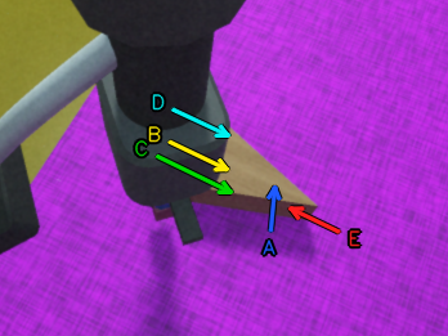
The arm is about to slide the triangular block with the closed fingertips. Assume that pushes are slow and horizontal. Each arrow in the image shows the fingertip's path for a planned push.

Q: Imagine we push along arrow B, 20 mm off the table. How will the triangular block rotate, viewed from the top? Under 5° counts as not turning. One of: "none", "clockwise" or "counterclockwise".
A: none
